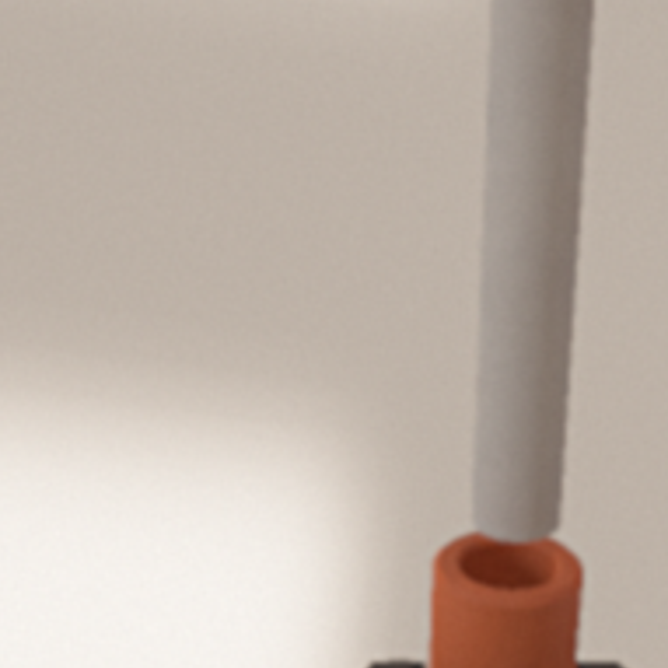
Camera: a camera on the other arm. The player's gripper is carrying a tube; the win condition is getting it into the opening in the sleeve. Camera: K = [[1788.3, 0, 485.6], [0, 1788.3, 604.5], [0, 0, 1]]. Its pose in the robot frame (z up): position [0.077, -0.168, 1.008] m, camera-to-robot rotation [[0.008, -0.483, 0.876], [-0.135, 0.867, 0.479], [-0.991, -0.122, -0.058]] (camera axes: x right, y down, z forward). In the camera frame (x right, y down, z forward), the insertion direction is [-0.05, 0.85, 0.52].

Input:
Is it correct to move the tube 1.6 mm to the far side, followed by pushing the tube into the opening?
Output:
No. That move goes the wrong way. Shift the tube 1.6 mm to the near side. Then slide it straight in.
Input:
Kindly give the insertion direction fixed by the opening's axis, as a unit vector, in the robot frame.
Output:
[0.05, 0.99, -0.09]
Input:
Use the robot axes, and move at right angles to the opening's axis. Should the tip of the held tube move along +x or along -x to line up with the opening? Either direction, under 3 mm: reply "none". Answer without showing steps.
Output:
none
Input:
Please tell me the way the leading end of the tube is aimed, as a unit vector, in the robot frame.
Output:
[0.01, 1.00, -0.10]
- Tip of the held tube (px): [515, 520]
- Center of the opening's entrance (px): [508, 562]
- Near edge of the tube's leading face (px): [514, 541]
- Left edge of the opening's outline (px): [460, 559]
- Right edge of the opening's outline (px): [557, 565]
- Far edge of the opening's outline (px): [510, 538]
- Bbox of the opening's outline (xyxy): [460, 538, 557, 587]
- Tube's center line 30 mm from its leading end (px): [539, 65]
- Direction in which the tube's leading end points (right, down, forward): [-0.04, 0.87, 0.49]
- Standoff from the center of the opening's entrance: 2.4 mm
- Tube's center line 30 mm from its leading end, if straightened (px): [543, 69]
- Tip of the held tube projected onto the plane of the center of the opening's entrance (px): [514, 551]
